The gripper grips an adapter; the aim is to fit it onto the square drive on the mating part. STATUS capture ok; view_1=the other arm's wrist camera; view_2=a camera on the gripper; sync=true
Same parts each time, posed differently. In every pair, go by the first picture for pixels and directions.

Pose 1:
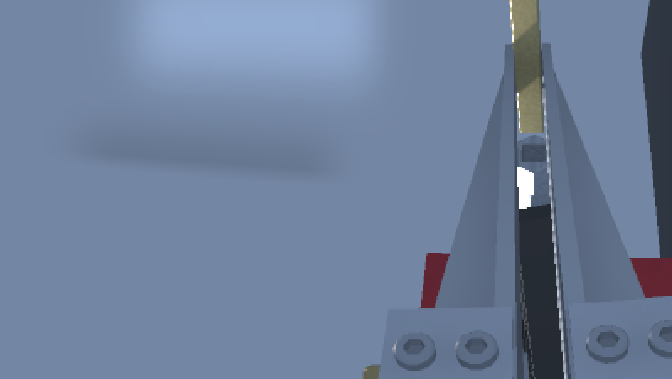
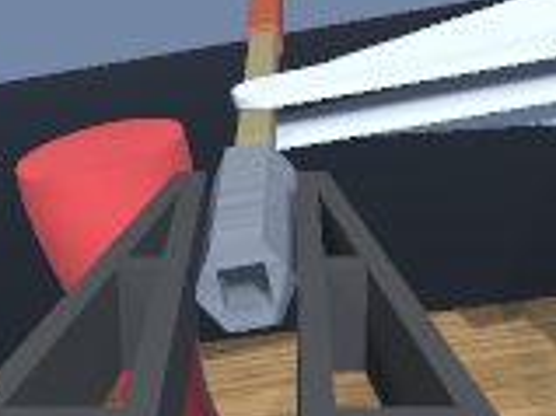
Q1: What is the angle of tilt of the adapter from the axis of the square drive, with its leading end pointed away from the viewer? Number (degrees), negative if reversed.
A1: 0

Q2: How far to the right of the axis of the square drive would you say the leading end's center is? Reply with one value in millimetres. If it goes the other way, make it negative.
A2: 0

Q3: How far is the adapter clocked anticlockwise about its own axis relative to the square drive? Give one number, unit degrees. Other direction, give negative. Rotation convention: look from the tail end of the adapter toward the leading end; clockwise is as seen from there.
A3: 0

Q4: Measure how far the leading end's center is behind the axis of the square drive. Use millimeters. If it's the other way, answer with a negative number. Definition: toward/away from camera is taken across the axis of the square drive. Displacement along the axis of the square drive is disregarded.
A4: 0

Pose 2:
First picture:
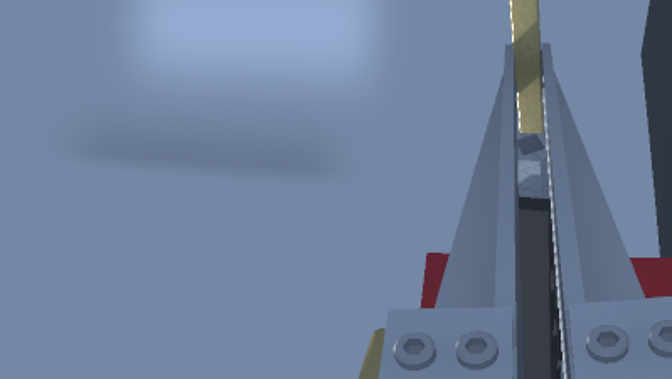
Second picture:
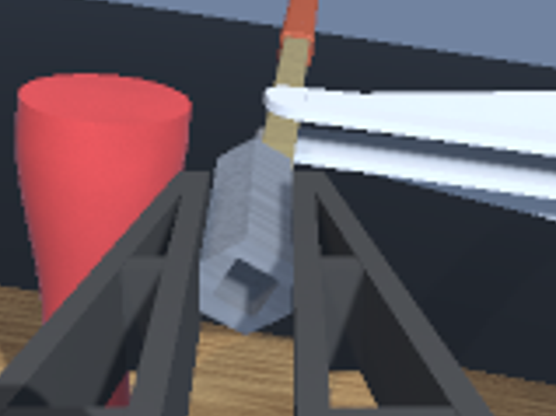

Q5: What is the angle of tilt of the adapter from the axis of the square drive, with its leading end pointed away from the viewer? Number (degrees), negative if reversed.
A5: 3

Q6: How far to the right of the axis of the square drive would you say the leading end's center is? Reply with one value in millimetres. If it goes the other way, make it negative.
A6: -1

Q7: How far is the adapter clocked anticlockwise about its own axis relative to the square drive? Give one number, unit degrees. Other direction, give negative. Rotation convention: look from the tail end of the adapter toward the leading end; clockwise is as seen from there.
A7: -25

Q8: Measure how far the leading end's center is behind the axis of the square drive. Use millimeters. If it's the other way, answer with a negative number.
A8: 3

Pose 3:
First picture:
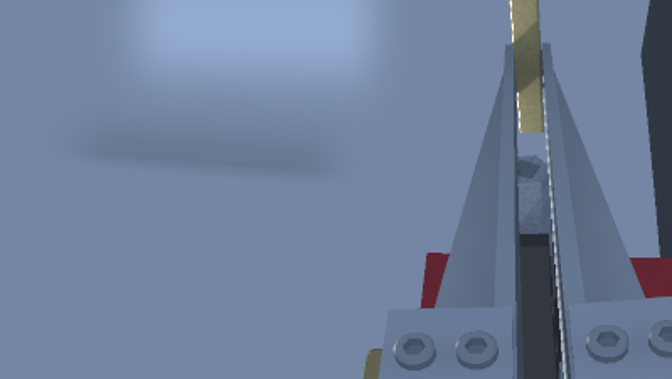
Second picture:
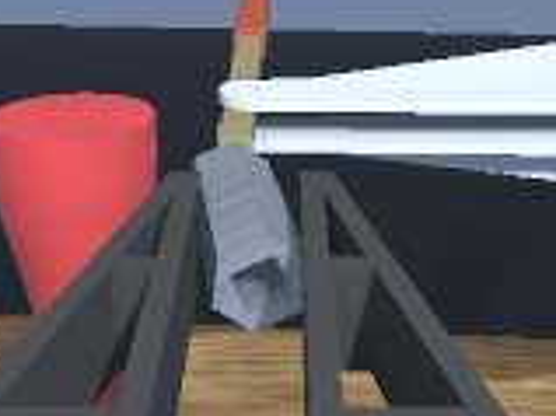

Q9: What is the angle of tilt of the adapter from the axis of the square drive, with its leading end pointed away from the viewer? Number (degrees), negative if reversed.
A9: 10

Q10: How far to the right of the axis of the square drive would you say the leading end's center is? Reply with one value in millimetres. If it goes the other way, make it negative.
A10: -3

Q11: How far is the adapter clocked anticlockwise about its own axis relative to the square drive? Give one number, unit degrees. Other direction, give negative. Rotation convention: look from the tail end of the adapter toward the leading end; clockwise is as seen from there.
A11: 22

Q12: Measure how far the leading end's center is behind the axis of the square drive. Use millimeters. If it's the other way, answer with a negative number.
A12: 0

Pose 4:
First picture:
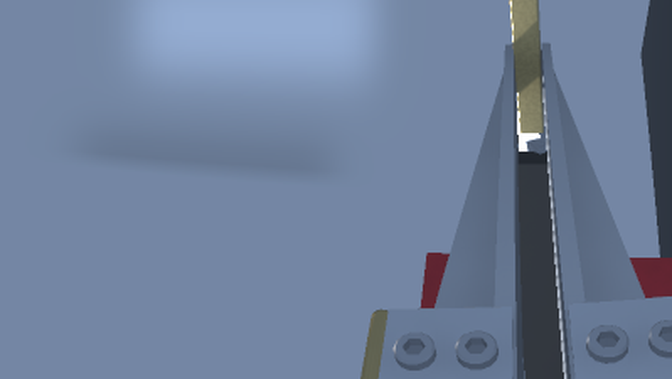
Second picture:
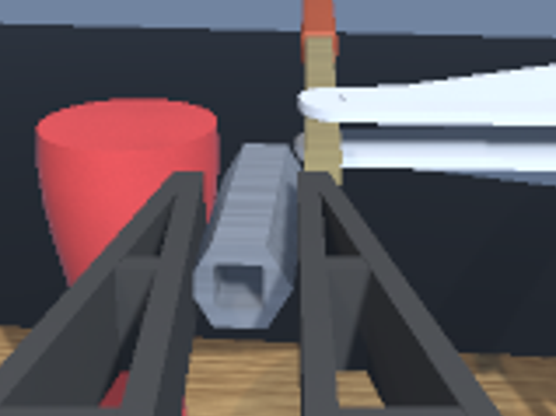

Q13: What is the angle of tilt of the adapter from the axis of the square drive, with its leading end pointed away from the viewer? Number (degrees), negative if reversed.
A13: -3

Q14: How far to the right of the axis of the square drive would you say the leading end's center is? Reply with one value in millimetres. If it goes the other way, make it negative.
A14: 2

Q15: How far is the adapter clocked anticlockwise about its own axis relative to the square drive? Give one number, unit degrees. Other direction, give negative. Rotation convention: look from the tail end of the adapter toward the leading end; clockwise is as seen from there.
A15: 0

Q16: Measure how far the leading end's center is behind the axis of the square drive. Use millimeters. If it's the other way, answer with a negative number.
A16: 10

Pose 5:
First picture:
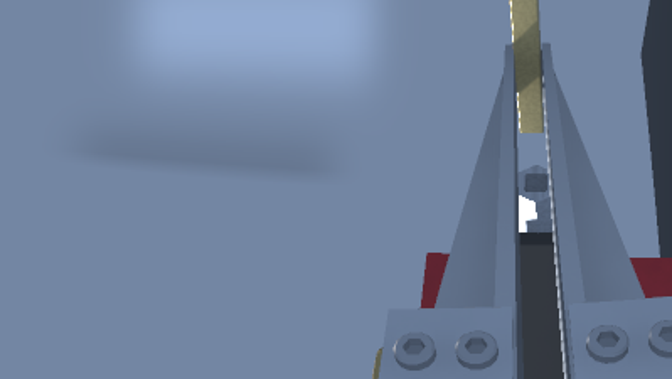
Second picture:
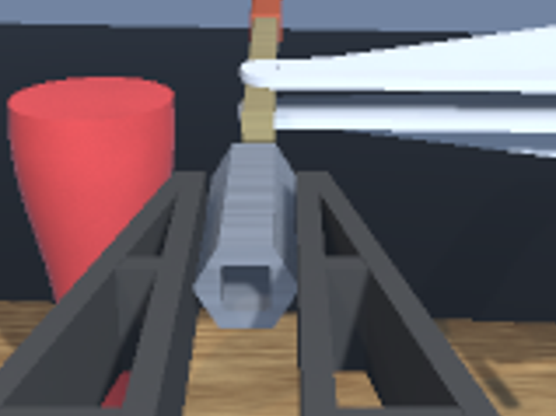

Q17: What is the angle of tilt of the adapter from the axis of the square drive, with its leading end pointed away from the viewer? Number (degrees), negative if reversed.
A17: 0

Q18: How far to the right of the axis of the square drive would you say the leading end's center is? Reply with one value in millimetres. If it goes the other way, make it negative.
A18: 0

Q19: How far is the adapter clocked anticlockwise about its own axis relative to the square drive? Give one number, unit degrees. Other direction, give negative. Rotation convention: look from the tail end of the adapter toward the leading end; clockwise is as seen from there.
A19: 0

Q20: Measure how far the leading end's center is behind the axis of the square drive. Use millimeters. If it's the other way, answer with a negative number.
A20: 0

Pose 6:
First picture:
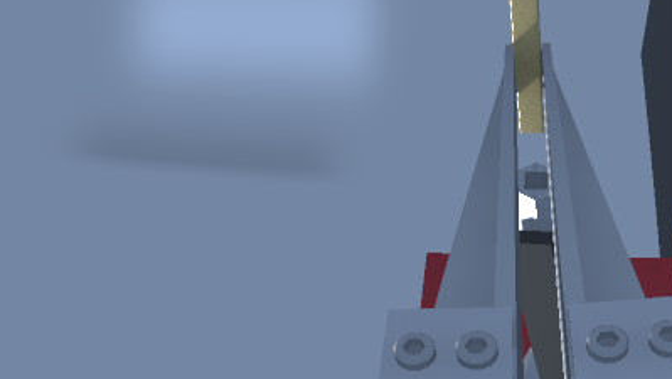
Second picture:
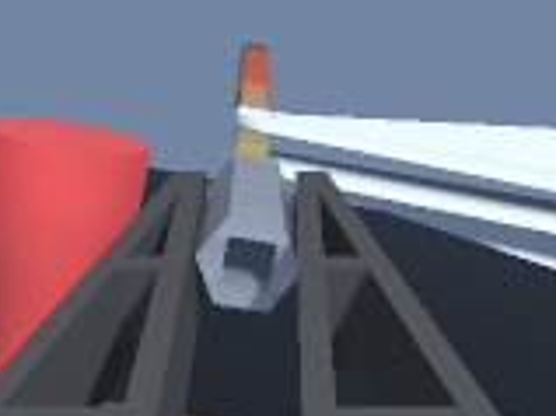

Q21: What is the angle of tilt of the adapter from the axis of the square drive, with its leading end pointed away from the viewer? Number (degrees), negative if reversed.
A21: 0

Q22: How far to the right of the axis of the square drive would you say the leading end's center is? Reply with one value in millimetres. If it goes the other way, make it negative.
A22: 0

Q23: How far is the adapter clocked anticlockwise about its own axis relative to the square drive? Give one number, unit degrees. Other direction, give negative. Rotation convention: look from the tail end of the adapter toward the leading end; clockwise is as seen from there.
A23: 0

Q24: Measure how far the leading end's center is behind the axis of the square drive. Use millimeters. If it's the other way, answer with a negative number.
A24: 0
